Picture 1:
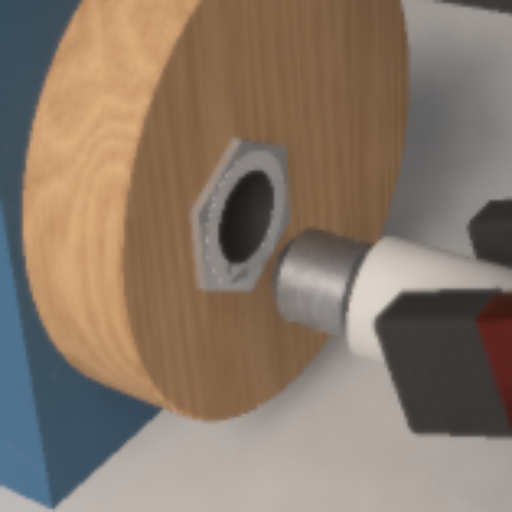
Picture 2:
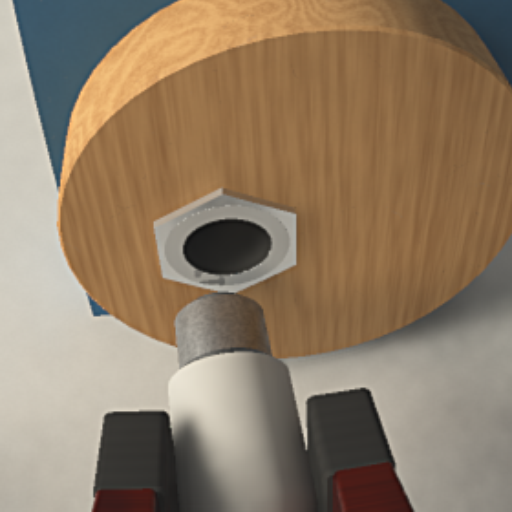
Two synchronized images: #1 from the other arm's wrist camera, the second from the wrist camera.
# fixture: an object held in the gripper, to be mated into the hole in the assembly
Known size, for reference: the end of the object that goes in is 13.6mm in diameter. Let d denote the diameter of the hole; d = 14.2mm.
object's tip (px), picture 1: (289, 270)
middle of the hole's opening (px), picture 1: (246, 217)
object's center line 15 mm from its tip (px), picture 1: (382, 298)
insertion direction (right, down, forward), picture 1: [-0.85, -0.24, 0.47]
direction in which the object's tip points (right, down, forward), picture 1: [-0.88, -0.23, 0.42]
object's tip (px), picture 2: (217, 309)
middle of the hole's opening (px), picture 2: (227, 247)
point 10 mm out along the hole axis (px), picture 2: (232, 295)
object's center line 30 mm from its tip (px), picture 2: (244, 478)
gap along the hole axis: 8.7 mm
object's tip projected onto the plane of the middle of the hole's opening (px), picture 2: (214, 268)
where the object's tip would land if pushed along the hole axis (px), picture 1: (239, 254)
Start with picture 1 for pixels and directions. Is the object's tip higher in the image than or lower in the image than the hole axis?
lower
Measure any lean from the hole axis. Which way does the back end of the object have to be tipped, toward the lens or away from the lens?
Toward the lens
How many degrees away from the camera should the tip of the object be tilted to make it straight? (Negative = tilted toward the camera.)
3°
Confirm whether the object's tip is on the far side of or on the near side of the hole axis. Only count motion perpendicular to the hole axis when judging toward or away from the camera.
far side
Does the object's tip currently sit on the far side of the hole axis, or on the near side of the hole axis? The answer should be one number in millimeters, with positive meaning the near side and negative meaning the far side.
-1.2
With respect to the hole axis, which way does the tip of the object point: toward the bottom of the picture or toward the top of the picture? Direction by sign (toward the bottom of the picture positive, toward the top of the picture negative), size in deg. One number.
1
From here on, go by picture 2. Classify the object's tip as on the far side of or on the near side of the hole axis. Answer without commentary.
far side
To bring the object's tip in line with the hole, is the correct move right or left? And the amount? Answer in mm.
right, 2.4 mm
